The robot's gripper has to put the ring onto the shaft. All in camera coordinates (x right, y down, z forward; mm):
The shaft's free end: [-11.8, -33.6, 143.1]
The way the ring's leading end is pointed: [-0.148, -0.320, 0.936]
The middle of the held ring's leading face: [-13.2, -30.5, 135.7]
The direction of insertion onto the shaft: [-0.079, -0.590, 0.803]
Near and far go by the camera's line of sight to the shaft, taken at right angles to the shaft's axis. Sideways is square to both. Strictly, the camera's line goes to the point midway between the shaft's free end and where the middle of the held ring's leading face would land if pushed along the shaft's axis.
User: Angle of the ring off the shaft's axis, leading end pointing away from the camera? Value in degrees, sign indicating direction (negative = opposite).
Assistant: 17
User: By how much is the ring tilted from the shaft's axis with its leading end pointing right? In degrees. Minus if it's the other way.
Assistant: -4
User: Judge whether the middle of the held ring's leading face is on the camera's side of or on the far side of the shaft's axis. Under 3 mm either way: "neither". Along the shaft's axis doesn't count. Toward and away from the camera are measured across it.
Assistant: neither
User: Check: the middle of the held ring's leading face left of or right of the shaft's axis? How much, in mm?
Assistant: Left, 2 mm
